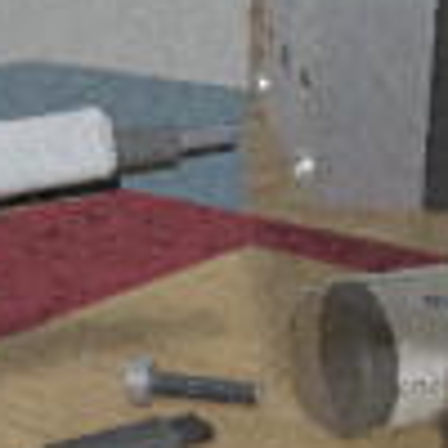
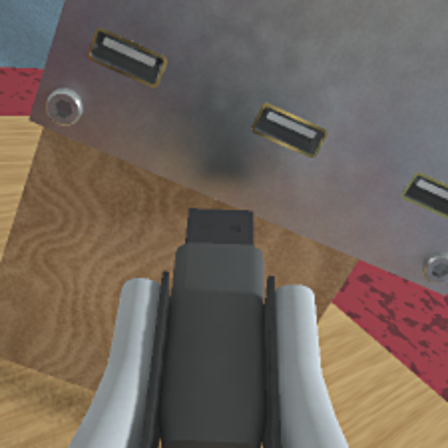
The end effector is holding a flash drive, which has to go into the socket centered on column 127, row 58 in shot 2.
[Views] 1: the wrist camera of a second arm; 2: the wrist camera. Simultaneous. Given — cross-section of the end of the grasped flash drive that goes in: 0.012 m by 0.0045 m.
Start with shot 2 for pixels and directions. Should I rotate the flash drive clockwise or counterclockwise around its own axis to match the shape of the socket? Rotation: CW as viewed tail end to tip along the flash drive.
Clockwise

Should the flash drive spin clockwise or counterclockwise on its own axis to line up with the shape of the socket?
Clockwise

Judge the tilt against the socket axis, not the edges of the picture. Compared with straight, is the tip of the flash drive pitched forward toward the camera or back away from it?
The tip is pitched forward toward the camera.

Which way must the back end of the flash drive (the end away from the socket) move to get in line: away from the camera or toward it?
Toward it

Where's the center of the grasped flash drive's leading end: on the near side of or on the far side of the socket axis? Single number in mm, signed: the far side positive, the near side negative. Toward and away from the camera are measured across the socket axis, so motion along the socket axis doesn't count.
22

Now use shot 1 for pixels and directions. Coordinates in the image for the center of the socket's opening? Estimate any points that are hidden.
[269, 36]

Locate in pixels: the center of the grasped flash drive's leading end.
[234, 136]

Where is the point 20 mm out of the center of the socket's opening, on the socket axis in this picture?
[179, 35]

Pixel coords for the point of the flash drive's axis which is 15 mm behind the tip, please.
[162, 147]

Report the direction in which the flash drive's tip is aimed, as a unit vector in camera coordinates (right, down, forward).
[0.98, -0.17, 0.07]

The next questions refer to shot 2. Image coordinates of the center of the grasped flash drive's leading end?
[220, 218]

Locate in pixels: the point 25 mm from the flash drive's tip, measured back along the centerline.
[216, 312]

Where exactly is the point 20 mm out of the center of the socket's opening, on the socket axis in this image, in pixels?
[111, 94]

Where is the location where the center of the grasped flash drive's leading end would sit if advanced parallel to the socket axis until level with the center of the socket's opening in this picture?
[221, 196]

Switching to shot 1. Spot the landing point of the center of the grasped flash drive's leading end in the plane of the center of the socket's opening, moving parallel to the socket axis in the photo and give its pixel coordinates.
[279, 136]

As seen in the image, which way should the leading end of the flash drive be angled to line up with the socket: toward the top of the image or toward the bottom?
bottom

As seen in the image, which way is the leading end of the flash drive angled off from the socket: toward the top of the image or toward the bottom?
top
